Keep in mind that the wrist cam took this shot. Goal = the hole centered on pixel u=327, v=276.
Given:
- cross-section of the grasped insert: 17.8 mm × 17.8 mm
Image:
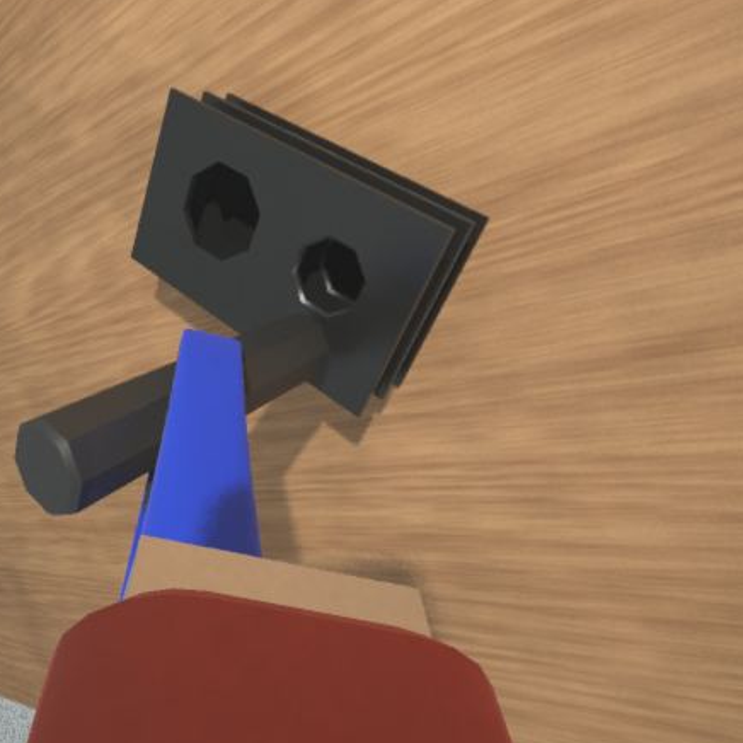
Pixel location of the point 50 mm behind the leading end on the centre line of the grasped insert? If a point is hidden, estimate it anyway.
(181,402)
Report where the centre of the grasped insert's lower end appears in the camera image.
(302,344)
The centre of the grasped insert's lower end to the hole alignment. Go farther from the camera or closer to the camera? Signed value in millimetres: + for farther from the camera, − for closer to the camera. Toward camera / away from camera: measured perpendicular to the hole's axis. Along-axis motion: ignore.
-11.1
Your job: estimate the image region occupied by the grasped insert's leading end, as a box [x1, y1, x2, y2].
[278, 316, 326, 371]
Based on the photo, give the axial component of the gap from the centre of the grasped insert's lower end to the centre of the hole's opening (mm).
8.5 mm
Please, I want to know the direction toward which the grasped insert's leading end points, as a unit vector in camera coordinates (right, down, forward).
[0.60, -0.22, 0.77]
